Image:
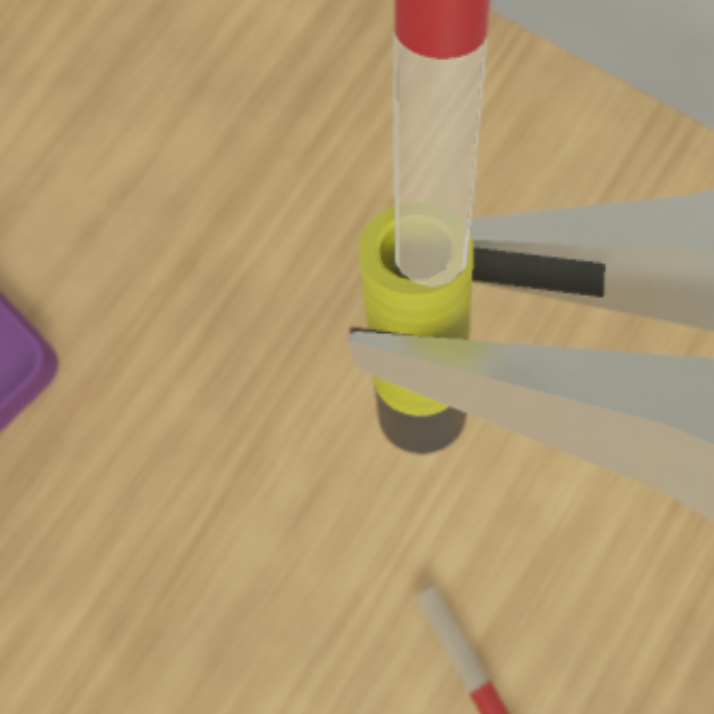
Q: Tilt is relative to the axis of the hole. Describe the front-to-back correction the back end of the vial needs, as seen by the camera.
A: Leaning toward the camera
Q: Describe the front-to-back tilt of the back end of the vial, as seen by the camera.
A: Leaning away from the camera
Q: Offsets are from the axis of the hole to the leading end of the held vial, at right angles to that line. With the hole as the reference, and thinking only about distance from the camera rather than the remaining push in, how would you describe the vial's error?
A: Closer to the camera than the target
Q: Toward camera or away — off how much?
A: 8.9 mm toward the camera.
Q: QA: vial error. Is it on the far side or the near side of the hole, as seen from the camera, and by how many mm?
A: Near side, 8.9 mm
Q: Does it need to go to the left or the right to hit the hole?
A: left
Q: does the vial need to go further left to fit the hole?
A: yes
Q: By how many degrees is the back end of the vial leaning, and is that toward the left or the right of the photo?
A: 2°, toward the right.
